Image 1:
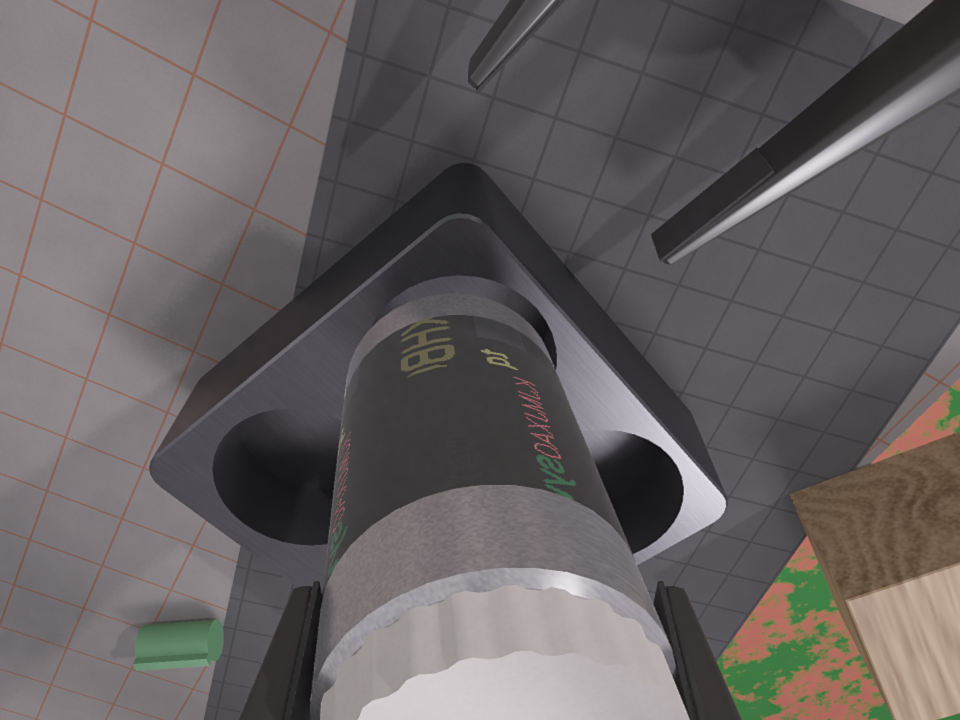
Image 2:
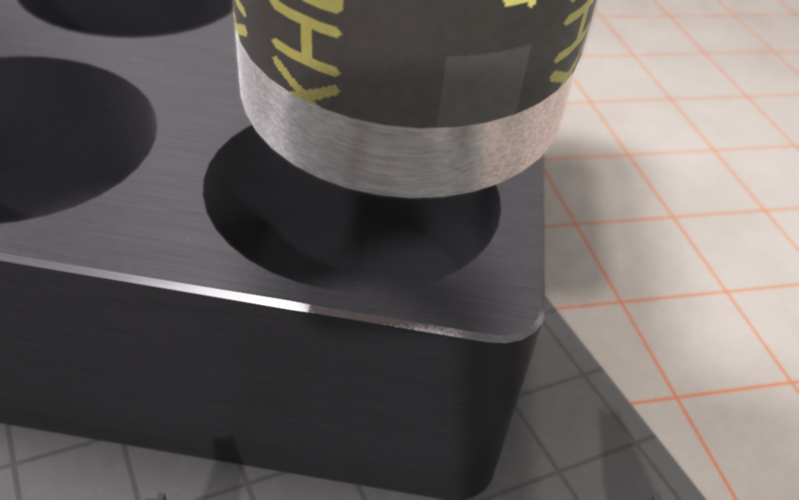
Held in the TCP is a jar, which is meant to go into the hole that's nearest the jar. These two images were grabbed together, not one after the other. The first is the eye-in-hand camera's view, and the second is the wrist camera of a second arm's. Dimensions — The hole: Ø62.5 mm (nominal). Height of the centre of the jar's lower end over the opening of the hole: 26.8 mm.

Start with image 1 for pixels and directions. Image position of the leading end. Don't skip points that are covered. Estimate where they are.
(450, 386)

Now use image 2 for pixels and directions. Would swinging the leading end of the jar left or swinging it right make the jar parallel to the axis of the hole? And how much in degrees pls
1° left

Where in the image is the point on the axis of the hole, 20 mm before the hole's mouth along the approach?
(361, 106)

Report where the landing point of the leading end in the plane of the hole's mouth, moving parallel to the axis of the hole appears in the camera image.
(388, 203)

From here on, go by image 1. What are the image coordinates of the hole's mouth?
(460, 363)

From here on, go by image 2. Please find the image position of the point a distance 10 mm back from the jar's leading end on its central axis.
(407, 46)

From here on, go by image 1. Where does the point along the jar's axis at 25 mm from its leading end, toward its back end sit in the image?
(457, 432)

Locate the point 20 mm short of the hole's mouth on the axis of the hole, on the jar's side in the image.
(459, 397)

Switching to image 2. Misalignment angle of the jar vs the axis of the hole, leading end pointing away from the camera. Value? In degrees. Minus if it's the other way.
7

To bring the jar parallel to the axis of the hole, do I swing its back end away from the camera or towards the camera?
Away

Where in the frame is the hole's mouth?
(354, 187)

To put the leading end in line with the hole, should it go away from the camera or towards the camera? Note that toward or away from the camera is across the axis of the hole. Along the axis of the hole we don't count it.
Away

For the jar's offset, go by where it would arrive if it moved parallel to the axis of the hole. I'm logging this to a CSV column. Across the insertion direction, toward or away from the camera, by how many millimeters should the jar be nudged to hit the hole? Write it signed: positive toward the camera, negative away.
-4

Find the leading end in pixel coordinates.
(402, 91)

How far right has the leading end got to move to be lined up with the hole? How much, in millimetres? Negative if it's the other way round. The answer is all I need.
-7

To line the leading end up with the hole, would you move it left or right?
Left

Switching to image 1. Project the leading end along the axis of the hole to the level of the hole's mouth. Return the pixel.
(453, 341)
